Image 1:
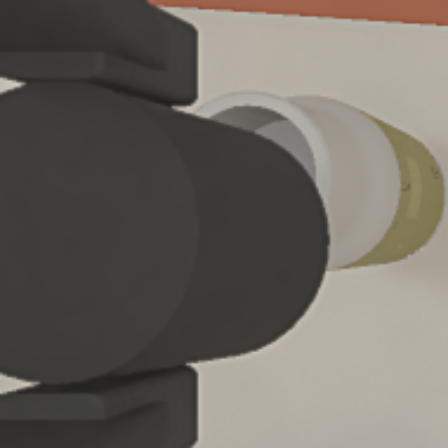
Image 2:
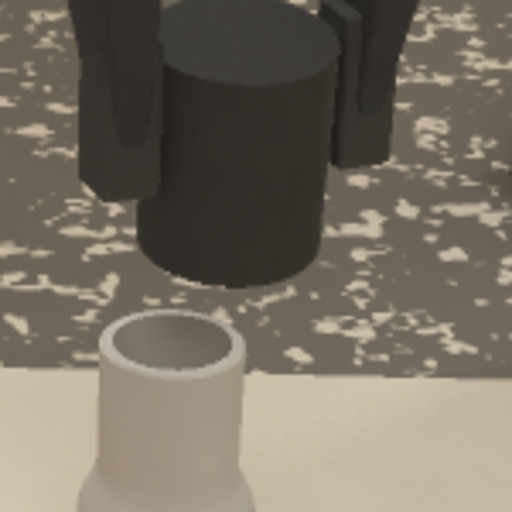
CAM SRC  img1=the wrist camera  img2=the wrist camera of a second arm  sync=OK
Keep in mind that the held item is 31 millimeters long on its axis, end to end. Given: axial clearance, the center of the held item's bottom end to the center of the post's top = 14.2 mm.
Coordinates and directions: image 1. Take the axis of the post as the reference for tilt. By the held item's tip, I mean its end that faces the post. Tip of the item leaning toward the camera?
Yes
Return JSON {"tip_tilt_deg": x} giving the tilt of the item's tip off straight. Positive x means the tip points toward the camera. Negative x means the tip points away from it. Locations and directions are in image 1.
{"tip_tilt_deg": 6}
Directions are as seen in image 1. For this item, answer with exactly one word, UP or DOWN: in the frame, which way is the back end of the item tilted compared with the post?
UP
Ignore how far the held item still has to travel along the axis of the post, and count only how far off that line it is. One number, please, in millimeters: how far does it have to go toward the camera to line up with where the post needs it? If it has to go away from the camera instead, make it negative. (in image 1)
-2.0 mm
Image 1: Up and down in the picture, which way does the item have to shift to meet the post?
Up
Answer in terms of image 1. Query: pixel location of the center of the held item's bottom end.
(219, 242)
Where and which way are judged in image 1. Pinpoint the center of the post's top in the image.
(247, 173)
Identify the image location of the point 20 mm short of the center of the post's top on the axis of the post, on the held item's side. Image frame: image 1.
(188, 163)
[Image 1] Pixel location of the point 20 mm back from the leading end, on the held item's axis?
(124, 236)
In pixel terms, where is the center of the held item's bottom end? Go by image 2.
(228, 238)
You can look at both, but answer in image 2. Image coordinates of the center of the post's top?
(172, 341)
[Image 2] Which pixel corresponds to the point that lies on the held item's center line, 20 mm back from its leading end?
(236, 113)
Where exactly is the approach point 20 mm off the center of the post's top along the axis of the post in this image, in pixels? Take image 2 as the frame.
(177, 213)
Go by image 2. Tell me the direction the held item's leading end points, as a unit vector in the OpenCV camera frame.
[-0.06, 0.79, 0.60]
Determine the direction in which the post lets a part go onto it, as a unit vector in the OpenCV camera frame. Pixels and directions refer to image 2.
[-0.05, 0.86, 0.51]
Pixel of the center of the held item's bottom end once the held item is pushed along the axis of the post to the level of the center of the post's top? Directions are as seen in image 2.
(223, 328)
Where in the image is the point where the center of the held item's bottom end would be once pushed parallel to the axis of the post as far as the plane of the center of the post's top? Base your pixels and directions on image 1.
(258, 241)
